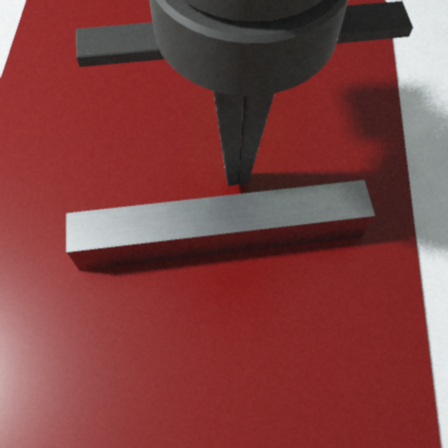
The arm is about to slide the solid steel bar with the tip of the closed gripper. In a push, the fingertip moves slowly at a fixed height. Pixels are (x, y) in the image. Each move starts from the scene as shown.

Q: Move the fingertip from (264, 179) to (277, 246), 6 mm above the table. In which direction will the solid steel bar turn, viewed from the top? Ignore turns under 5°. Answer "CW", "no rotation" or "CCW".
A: CW

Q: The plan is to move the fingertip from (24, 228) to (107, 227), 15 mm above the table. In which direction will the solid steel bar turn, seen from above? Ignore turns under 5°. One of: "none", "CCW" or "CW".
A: none
